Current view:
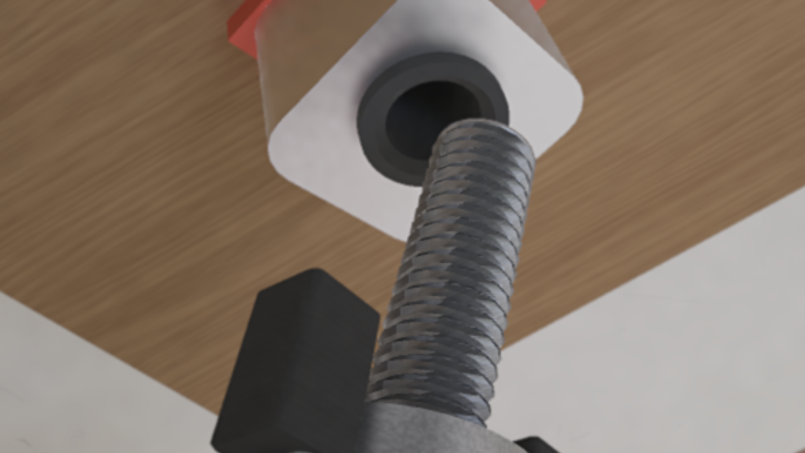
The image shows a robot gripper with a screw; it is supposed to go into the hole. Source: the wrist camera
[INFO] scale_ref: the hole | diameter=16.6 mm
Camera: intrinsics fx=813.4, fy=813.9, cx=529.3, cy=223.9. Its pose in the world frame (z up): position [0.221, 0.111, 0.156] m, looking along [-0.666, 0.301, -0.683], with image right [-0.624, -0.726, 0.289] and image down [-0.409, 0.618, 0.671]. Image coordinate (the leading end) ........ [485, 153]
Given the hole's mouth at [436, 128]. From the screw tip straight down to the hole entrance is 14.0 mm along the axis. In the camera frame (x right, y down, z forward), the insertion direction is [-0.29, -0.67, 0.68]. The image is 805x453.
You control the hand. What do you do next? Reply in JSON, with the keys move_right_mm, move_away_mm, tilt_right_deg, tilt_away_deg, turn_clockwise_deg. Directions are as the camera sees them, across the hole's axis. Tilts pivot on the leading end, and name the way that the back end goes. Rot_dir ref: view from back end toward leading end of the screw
{"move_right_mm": -6.0, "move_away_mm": 3.3, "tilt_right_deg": 26, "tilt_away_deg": -2, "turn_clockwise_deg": 0}
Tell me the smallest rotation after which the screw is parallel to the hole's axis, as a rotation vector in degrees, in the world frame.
[23, -10, 0]
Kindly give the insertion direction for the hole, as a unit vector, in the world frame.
[0.00, 0.00, -1.00]
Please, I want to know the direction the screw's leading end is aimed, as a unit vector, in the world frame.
[-0.17, -0.40, -0.90]
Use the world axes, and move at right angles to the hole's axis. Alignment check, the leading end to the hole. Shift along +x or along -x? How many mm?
0 mm
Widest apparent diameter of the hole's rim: 98 px
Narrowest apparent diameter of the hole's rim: 78 px
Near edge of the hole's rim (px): [421, 90]
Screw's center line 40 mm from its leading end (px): [431, 388]
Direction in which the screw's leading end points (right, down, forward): [0.14, -0.78, 0.61]
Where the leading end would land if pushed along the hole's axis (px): [464, 101]
